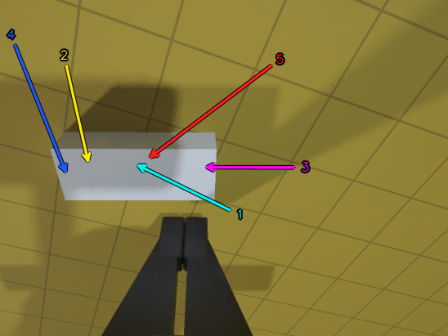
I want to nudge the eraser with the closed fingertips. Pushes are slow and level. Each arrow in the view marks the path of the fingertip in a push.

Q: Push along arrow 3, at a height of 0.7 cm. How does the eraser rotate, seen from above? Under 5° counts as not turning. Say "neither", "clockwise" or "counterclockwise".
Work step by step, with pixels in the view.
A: The push goes from (293, 167) to (207, 167).
In the view, it goes mostly left.
The center of mass is at (139, 166).
The push's line passes through the center of mass.
Pushing left, through the center of mass, slides it with almost no turn.
Answer: neither
